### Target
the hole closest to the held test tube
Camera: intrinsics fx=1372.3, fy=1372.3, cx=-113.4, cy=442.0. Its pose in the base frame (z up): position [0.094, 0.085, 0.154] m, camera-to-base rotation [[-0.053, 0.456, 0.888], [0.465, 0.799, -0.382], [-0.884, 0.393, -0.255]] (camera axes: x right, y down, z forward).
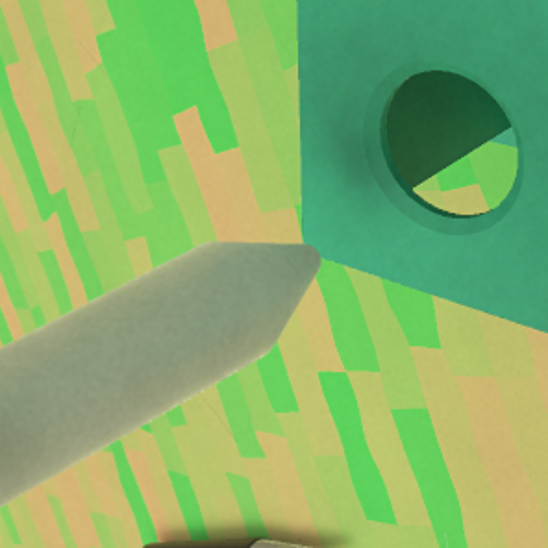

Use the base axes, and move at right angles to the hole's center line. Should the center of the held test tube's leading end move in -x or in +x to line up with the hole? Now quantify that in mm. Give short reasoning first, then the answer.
Move down in the image ≈ -2.6 mm, along [0.32, 0.94, -0.12]
Move away from the camera ≈ -12.6 mm, along [0.94, -0.30, 0.14]
x: -2.6 × 0.32 + -12.6 × 0.94 = -12.7 mm
=> 12.7 mm -x

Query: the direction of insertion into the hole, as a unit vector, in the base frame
[0.10, -0.16, -0.98]

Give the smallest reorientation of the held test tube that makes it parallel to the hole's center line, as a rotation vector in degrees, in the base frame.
[-3, 1, 0]

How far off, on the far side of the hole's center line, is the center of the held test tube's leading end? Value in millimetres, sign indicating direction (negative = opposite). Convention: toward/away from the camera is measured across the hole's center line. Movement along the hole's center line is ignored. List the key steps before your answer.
Leading end at (309, 258), hole at (439, 150)
Gap along the axis ≈ 12.1 mm
Pushed straight in, it lands at (377, 215)
Its miss has a component of 87.3 px away from the camera
Scale that way ≈ 6.93 px/mm
Offset = 87.3 / 6.93 = 12.6 mm
=> 12.6

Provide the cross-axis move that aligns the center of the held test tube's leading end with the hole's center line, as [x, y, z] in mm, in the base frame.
[-12.7, 1.4, -1.5]

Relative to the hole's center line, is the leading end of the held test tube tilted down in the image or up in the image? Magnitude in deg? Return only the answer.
3° down

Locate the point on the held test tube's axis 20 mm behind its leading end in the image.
(182, 327)

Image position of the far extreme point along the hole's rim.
(388, 182)
